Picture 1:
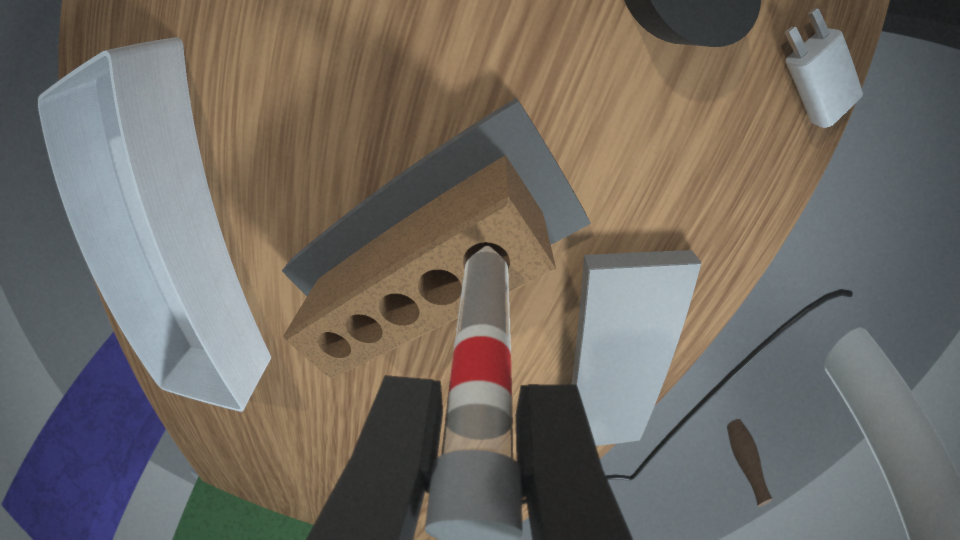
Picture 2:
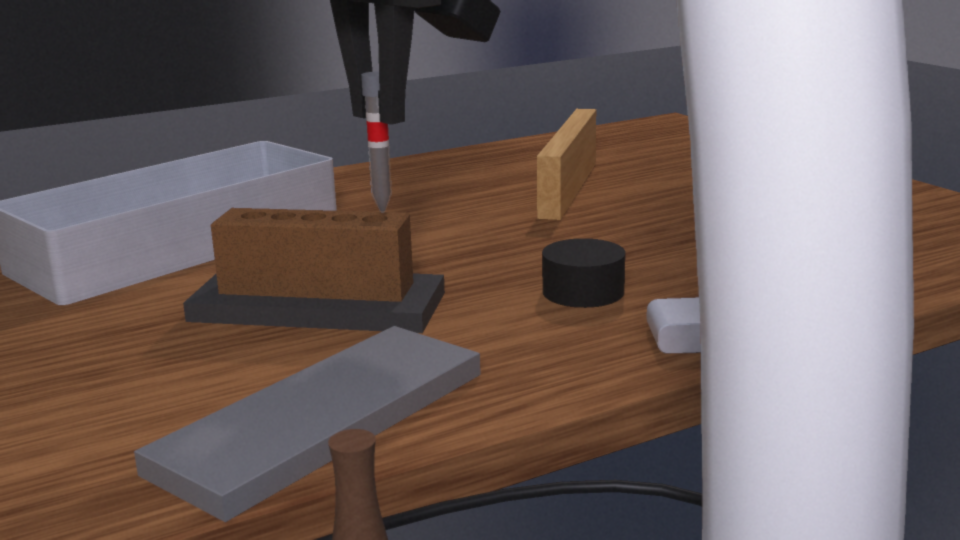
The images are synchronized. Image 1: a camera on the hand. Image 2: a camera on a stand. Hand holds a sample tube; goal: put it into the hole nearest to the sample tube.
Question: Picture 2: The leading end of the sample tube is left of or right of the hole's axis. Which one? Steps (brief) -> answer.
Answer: Tip at (382, 212), hole at (374, 218)
Gap along the axis ≈ 2.8 mm
Pushed straight in, it lands at (383, 216)
Its miss has a component of 8.4 px right
Scale that way ≈ 1.59 px/mm
Offset = 8.4 / 1.59 = 5.3 mm
So: Right
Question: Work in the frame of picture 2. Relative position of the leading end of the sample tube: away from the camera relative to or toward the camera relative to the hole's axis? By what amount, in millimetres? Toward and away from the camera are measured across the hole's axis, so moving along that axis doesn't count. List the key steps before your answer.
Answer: Picture 2: tip at (382, 212), hole at (374, 218)
Picture 1: tip at (487, 250), hole at (486, 262)
Let g be the gap along the axis, d the offset away from picture 2's camera, and s the offset to the right in picture 2
s ≈ 5.3 mm
In picture 2 it looks 3.9 mm out along the axis: 0.95 g + 0.3 d = 3.9
In picture 1 it looks 0.1 mm across the axis (right is positive): -0.79 d + 0.62 s = 0.1
Solving: g = 2.8 mm, d = 4.0 mm
So: Away, 4.0 mm
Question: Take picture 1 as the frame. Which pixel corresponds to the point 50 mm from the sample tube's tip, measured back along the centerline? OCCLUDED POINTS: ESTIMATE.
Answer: (481, 367)
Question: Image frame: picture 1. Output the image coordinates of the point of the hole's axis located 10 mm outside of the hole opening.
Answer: (485, 279)
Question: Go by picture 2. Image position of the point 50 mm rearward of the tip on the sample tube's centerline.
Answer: (378, 134)
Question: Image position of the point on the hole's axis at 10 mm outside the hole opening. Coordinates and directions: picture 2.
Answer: (373, 203)
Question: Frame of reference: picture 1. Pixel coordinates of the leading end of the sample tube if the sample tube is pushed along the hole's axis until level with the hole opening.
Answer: (487, 246)
